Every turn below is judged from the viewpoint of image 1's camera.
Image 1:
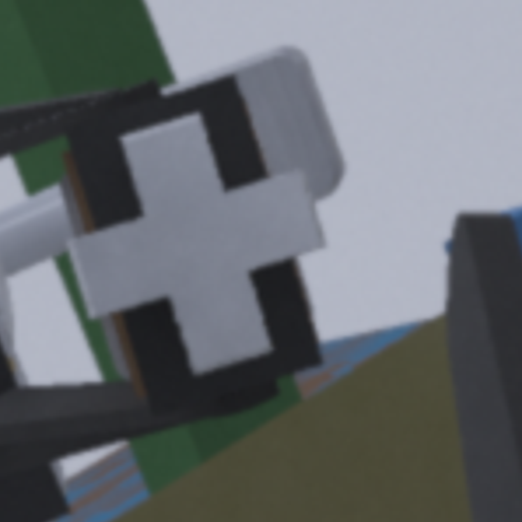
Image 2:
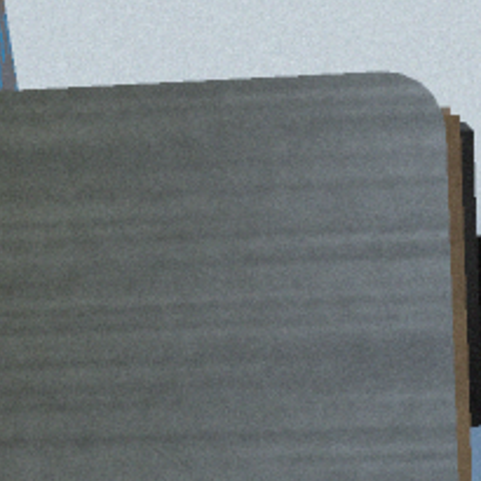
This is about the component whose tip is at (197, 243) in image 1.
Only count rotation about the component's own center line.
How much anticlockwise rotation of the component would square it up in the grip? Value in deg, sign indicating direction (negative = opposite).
5
